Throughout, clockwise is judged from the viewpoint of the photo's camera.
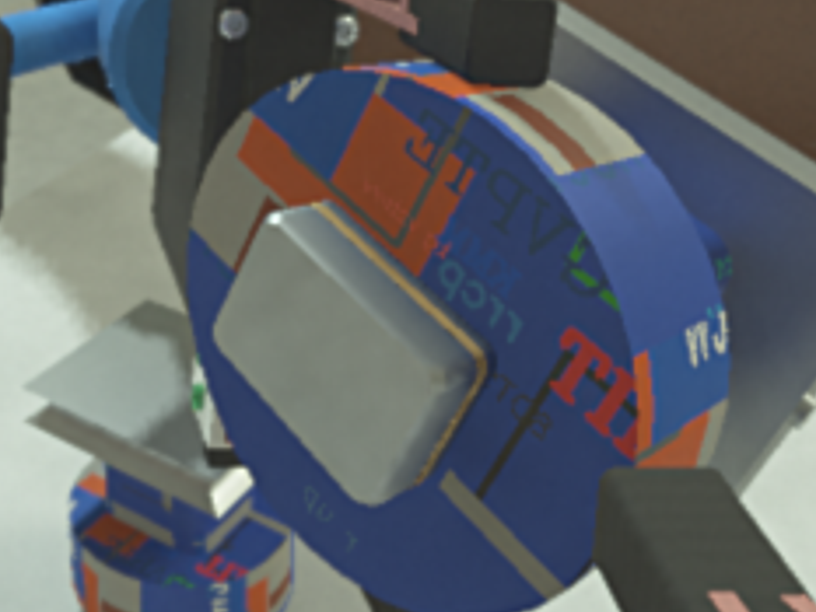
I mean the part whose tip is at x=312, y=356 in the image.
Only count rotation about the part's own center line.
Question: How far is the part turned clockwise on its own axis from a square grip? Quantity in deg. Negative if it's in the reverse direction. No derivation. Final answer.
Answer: 20

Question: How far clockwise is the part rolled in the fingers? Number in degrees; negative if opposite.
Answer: 20
